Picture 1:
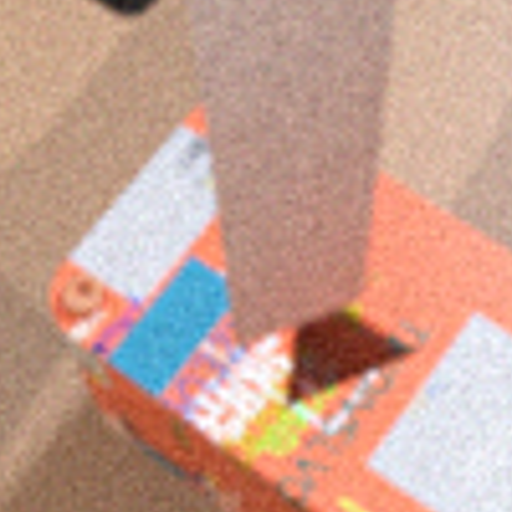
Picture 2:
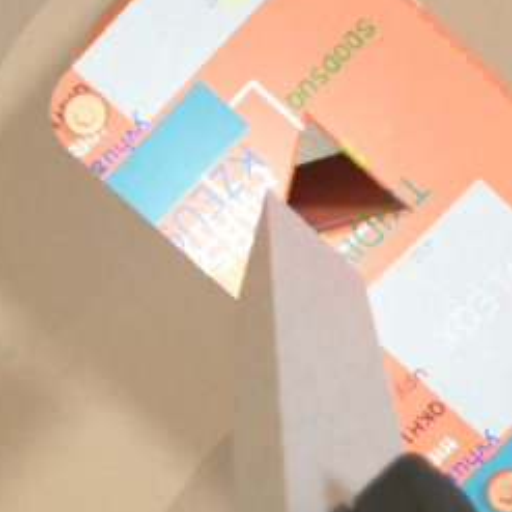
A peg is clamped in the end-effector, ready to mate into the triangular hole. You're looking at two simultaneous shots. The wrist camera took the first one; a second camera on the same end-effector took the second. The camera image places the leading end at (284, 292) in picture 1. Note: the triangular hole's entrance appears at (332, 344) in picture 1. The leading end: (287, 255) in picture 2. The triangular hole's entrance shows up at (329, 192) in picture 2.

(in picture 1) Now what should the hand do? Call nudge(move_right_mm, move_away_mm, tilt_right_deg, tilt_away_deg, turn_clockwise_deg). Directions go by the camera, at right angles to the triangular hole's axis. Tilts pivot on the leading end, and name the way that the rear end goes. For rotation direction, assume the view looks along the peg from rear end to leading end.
nudge(6.0, 2.2, 0, 0, -1)
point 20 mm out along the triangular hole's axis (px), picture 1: (335, 287)
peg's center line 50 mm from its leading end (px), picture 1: (276, 64)
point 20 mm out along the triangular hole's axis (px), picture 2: (338, 236)
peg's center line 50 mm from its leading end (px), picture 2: (304, 428)
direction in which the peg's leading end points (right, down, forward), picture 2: [0.05, -0.24, 0.97]
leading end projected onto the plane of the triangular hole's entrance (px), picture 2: (282, 202)
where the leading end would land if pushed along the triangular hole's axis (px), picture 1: (286, 359)
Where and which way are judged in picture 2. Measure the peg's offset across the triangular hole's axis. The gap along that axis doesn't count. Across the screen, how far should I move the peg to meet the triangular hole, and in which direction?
6 mm to the right
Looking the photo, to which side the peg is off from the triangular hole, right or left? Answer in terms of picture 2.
Left
